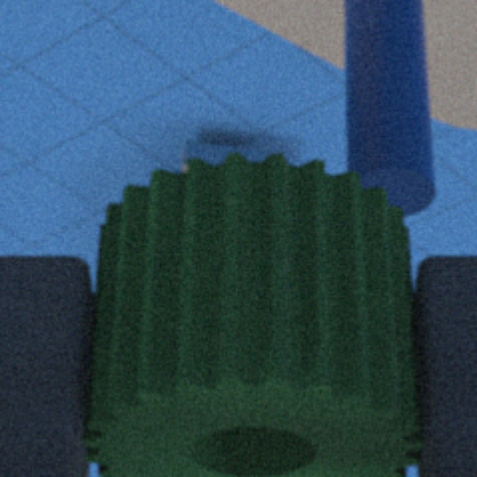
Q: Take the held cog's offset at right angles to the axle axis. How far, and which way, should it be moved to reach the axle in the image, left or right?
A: 12.0 mm right
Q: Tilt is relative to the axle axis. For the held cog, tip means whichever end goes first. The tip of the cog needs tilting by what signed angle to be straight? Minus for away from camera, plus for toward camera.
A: -2°
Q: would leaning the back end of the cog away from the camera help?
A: no
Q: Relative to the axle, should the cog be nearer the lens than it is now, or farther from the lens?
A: Farther
